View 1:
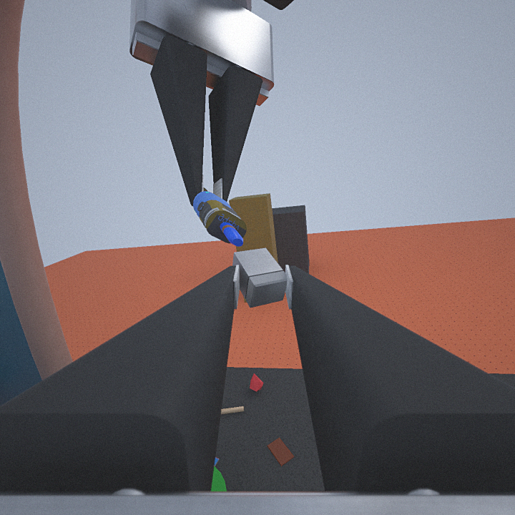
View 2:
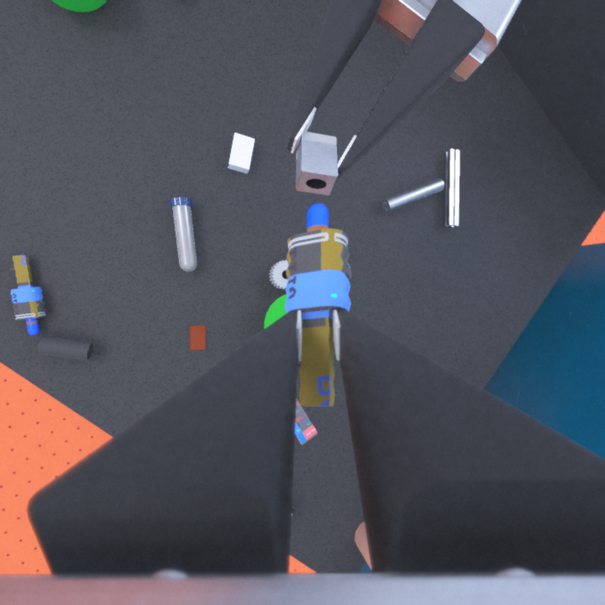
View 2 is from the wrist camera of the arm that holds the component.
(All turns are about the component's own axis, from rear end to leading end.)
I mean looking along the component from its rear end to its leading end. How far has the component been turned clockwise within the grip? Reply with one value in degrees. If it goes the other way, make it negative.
-20
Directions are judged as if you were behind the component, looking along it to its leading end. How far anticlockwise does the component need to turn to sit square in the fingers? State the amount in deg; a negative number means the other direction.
-20
